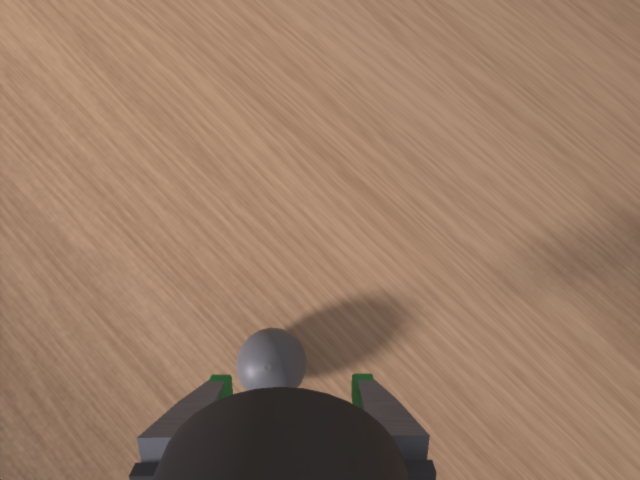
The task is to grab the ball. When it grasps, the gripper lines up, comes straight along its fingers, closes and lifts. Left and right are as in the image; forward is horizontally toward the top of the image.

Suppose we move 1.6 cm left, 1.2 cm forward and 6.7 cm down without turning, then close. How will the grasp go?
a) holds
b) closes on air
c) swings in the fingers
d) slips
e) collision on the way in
a
